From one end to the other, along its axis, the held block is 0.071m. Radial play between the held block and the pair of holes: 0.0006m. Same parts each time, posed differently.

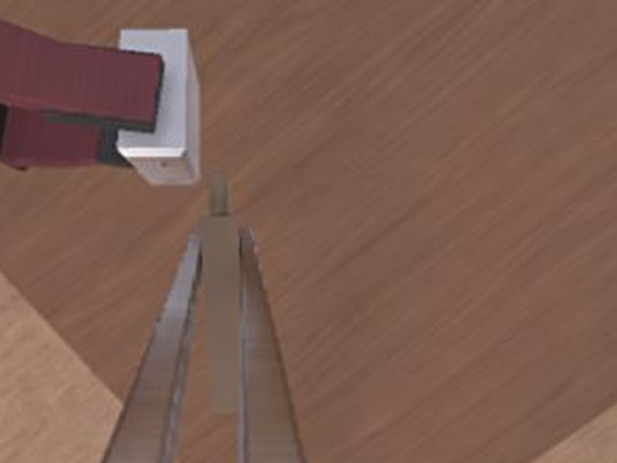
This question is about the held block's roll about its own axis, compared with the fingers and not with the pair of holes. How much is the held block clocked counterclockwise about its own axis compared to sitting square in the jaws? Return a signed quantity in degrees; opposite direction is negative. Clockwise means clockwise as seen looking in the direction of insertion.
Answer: -0.1
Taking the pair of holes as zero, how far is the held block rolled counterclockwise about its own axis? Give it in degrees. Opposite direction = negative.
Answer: 0.0
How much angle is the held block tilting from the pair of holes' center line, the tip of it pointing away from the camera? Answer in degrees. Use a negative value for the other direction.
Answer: -4.2
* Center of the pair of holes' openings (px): (168, 173)
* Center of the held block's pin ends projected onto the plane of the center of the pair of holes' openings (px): (218, 173)

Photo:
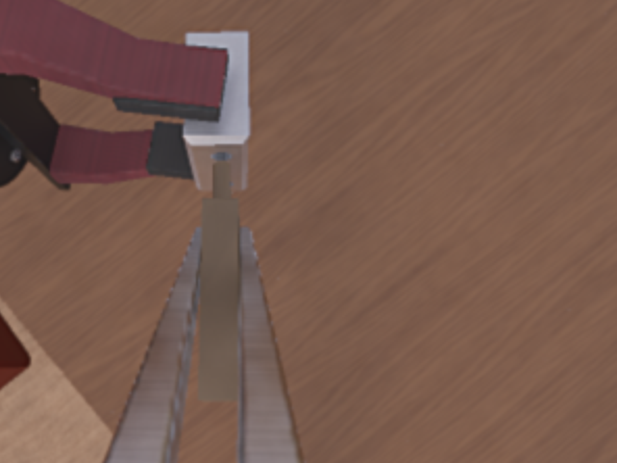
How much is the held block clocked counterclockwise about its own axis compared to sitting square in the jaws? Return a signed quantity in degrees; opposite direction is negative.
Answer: 0.0
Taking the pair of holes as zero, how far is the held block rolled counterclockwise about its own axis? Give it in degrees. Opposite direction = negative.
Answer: 0.0
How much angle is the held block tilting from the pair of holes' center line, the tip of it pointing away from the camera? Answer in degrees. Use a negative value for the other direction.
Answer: 0.0
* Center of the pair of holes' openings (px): (223, 171)
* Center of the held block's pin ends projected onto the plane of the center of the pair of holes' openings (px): (223, 171)

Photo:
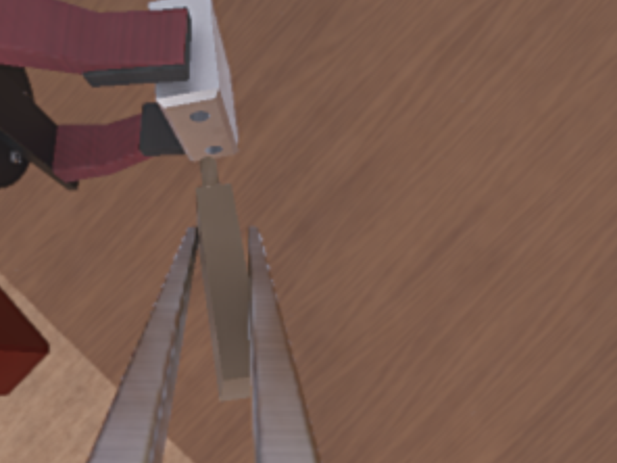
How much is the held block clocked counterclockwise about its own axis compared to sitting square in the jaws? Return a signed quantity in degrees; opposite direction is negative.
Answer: -3.6
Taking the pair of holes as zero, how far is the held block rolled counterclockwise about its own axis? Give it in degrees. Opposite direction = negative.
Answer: -12.4
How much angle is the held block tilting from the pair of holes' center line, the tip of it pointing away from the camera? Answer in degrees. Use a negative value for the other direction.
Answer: +9.7
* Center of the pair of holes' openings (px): (207, 134)
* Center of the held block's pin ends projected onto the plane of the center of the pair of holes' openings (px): (203, 144)

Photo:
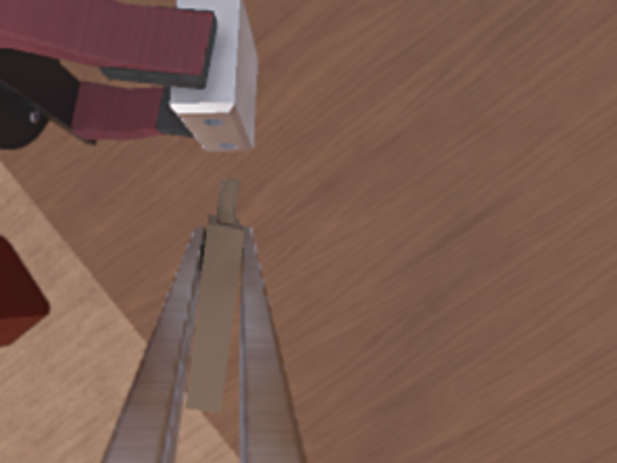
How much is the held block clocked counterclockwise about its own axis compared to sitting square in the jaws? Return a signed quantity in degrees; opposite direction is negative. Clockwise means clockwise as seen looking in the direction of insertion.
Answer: -3.3
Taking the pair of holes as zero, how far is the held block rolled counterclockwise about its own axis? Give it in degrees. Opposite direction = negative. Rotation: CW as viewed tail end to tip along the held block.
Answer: -13.2
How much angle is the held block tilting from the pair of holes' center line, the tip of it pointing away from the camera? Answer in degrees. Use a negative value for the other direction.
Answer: -13.1
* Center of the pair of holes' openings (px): (220, 135)
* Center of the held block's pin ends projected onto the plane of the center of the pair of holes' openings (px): (232, 131)

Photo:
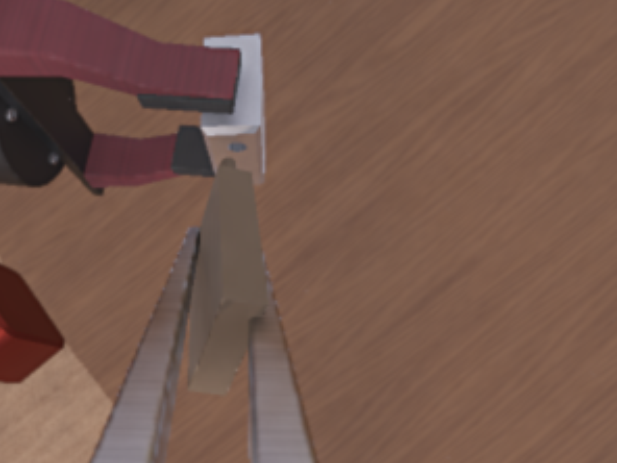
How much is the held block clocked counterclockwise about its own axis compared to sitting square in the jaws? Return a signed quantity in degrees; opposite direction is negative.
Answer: -16.3
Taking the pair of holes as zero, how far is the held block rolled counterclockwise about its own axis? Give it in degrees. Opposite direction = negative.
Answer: -21.6
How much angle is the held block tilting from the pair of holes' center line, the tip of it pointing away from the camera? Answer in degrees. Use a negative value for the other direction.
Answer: +32.1
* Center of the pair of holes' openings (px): (240, 163)
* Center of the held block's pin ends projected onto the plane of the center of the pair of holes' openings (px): (219, 164)

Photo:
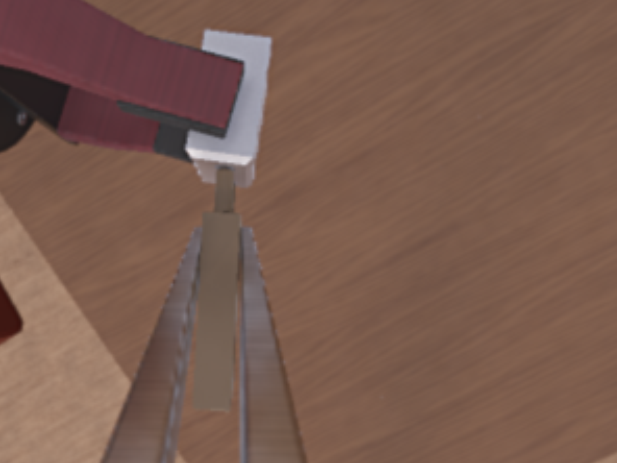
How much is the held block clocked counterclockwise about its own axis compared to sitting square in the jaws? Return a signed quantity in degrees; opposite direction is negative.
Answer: +0.8
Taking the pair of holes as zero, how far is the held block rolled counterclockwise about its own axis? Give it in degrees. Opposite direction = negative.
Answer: 0.0
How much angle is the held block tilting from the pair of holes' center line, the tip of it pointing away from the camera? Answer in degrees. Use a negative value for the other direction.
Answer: +0.2
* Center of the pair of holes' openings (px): (226, 175)
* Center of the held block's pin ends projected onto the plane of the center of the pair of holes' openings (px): (226, 175)

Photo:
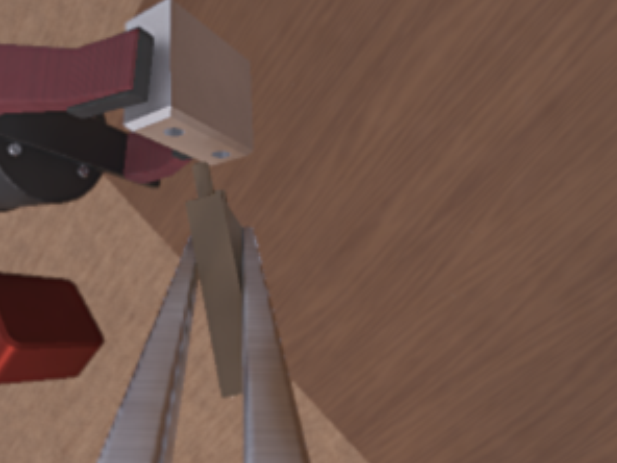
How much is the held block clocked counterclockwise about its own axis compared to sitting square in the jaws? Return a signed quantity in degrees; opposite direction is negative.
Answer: +10.9
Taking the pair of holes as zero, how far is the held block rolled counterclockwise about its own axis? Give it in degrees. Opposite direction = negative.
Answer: -24.0
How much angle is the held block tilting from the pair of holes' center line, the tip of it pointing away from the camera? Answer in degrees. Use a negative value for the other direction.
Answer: +6.9
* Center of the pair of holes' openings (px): (198, 144)
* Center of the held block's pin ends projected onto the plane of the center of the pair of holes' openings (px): (209, 151)

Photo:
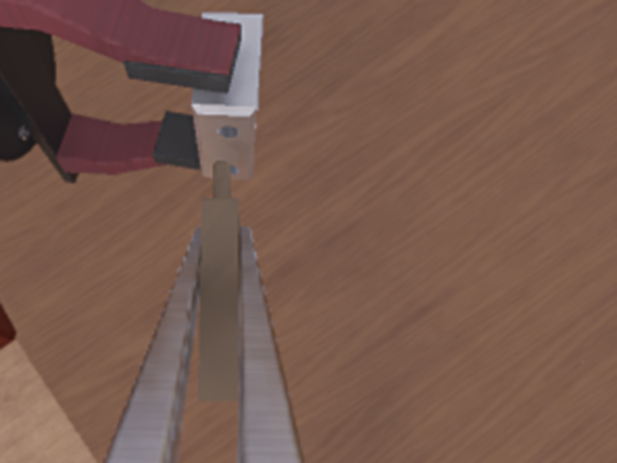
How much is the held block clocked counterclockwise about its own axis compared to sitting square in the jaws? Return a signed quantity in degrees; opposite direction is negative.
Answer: 0.0
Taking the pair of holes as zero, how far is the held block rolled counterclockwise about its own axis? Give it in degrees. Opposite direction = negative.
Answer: 0.0
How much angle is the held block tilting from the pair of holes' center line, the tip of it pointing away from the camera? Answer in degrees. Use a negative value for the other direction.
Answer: -6.3
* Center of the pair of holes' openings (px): (229, 152)
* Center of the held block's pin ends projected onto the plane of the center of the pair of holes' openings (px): (224, 157)
